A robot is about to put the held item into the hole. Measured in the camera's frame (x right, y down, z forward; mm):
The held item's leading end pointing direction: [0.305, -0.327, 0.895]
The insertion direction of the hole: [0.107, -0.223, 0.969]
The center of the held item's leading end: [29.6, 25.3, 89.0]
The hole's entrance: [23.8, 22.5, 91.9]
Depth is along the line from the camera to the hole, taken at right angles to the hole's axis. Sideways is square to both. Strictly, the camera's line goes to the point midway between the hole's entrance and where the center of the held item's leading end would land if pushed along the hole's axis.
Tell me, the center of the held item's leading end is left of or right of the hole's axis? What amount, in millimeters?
Right, 5 mm
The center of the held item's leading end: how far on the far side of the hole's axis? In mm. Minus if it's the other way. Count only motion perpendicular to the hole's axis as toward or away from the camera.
4
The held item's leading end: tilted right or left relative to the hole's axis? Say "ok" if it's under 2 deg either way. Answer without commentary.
Right
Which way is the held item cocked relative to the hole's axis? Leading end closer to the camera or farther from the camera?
Closer
